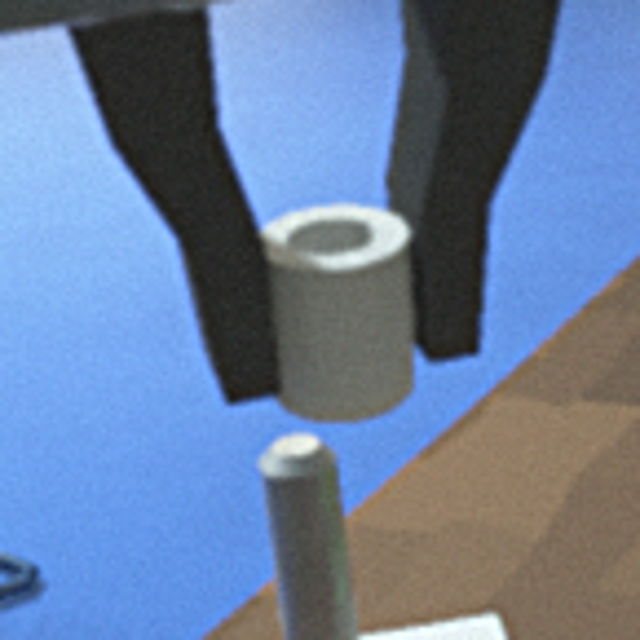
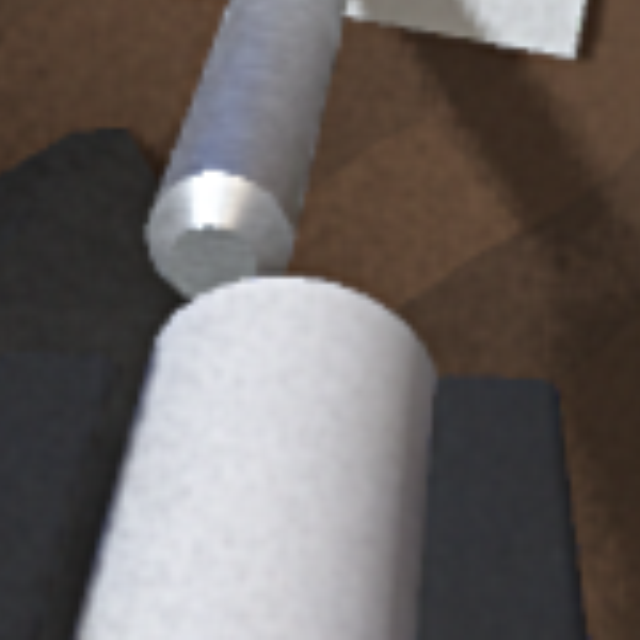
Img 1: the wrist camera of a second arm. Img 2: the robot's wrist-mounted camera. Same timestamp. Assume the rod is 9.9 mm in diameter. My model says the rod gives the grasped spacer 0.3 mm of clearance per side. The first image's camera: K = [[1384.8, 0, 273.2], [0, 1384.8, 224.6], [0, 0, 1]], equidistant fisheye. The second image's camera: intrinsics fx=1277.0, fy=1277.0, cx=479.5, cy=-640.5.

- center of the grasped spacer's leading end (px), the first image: (344, 387)
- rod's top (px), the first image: (295, 444)
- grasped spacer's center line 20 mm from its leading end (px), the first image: (331, 238)
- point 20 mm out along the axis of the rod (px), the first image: (274, 292)
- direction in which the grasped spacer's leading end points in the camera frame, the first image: [0.09, 0.91, 0.40]
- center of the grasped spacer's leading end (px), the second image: (294, 383)
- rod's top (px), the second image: (212, 264)
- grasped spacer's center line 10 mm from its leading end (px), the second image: (260, 581)
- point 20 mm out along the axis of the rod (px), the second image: (113, 600)
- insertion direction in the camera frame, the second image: [0.04, -0.14, 0.99]
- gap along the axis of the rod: 7 mm
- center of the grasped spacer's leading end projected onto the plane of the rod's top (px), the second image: (313, 286)
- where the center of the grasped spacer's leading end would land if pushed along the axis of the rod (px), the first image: (350, 437)
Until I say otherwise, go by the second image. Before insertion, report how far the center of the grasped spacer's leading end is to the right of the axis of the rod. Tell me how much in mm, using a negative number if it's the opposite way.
+7
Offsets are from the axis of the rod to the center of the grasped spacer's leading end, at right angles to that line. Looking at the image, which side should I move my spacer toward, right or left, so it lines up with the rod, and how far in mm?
Left, 7 mm
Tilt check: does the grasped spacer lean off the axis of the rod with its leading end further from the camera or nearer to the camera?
nearer
